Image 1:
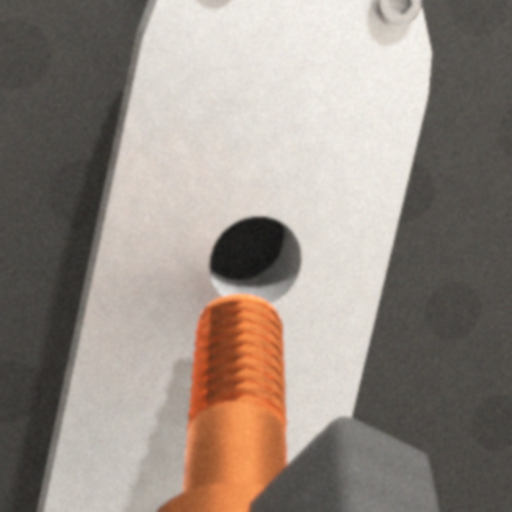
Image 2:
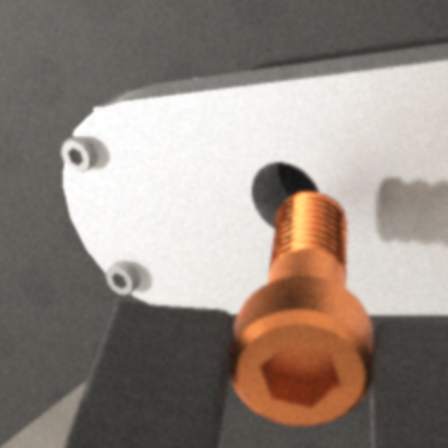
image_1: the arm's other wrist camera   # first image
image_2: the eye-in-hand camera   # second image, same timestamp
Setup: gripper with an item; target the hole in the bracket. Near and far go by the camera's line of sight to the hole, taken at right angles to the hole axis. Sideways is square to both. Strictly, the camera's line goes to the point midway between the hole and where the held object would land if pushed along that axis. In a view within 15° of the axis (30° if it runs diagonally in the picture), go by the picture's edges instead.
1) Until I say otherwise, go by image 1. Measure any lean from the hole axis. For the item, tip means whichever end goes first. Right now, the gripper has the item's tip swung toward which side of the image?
Right
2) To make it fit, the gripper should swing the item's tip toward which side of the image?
Left
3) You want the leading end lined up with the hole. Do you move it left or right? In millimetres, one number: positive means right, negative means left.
4.0
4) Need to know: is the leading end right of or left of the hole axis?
left
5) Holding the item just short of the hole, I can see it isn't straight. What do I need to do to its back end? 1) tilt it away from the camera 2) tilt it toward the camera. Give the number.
2
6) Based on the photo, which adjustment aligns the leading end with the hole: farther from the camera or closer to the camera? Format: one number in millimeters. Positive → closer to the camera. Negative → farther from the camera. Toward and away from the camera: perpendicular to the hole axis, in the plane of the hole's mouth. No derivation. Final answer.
2.9
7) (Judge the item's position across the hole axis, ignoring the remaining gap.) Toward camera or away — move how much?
2.9 mm toward the camera.
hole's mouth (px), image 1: (256, 261)
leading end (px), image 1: (239, 325)
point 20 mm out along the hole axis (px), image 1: (315, 359)
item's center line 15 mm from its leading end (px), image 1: (236, 471)
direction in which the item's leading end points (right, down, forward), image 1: [0.01, -0.45, 0.89]
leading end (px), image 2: (311, 222)
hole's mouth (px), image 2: (286, 199)
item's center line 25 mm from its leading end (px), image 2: (301, 363)
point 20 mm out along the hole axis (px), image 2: (195, 282)
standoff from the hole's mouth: 3.9 mm
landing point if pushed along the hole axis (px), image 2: (326, 207)
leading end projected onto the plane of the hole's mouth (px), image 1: (231, 307)
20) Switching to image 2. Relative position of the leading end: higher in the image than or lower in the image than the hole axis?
lower
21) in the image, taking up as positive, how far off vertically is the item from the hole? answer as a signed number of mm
-3.8 mm
